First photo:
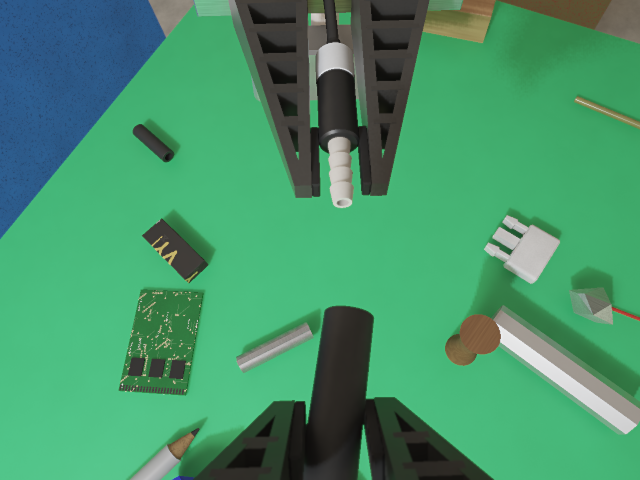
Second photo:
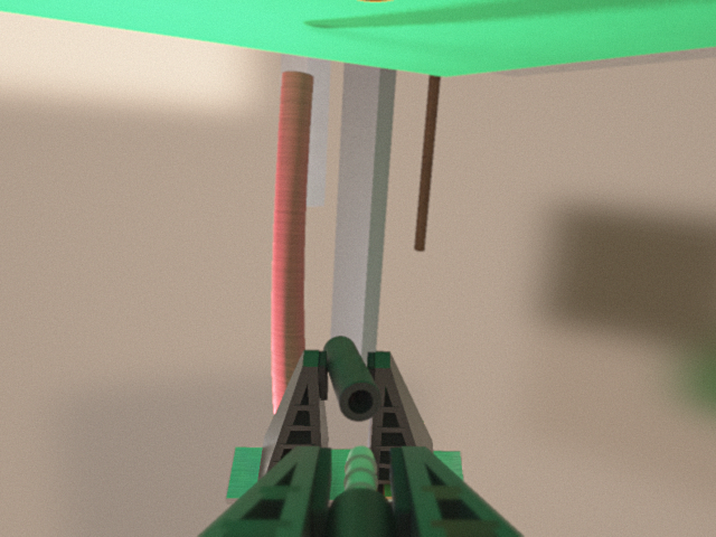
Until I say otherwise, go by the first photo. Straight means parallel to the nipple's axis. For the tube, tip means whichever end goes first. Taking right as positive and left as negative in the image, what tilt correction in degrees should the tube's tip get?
-10°
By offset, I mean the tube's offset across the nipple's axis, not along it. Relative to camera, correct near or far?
Far
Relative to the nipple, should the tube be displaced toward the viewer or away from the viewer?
Away from the viewer
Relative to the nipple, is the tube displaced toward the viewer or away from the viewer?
Toward the viewer
